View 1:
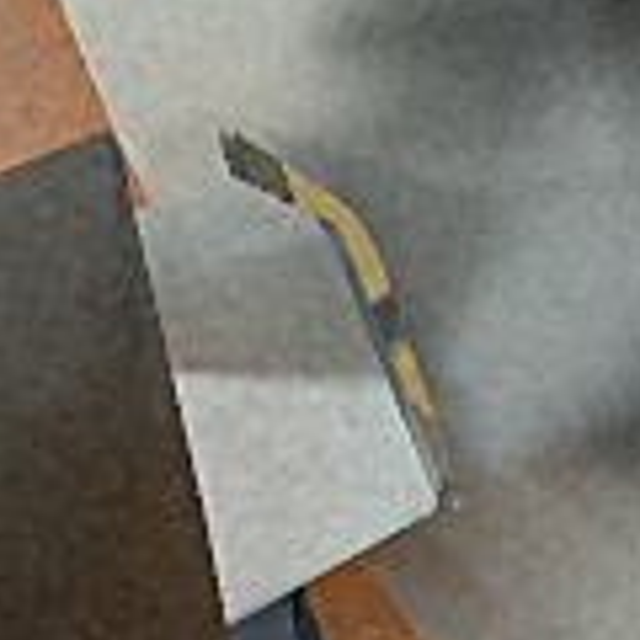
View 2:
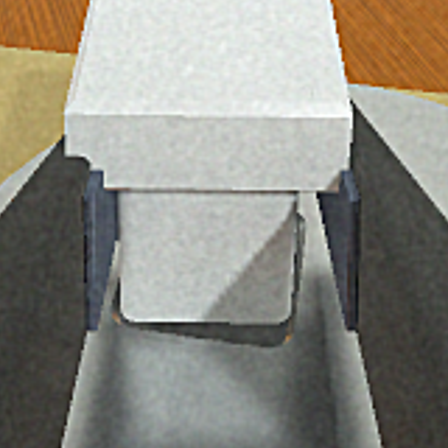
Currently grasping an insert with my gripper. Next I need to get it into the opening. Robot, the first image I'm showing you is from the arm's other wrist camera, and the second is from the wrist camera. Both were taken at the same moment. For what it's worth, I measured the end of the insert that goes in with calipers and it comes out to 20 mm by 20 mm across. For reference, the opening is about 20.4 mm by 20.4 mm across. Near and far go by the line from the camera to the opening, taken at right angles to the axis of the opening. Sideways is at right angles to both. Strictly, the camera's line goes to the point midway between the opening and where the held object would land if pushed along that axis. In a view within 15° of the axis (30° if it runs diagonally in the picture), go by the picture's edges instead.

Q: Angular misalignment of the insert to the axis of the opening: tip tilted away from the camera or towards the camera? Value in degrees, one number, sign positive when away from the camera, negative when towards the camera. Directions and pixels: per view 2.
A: -1

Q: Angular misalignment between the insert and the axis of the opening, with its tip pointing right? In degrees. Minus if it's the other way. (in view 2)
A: -1

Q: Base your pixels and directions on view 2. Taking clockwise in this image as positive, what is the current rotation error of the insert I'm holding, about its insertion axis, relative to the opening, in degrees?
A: -10°

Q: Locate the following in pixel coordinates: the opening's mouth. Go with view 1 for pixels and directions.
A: (332, 307)

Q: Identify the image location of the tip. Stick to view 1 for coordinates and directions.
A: (332, 322)

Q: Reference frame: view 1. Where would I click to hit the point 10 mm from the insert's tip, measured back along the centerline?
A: (197, 394)

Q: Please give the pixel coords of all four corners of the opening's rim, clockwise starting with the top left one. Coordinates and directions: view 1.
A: (217, 126), (363, 225), (461, 508), (307, 372)

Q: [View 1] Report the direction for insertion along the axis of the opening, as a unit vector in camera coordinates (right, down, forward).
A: [0.87, -0.41, 0.26]

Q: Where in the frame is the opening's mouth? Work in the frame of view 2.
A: (213, 263)

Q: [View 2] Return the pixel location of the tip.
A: (206, 262)

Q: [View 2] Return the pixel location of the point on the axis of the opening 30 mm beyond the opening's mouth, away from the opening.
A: (212, 70)

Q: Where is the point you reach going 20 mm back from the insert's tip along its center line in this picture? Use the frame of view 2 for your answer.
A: (208, 136)

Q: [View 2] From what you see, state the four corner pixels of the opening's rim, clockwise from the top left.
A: (153, 195), (302, 214), (284, 345), (113, 319)

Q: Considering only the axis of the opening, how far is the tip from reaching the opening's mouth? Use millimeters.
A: 0 mm

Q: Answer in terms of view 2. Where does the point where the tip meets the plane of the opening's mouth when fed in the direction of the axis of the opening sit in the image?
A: (206, 264)

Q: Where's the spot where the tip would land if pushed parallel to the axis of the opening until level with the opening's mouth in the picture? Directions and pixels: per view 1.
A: (338, 319)

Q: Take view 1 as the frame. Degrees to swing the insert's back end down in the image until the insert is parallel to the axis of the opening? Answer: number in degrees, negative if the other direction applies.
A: 1

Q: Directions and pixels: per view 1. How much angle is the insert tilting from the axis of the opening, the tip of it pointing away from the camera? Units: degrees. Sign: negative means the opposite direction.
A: 0
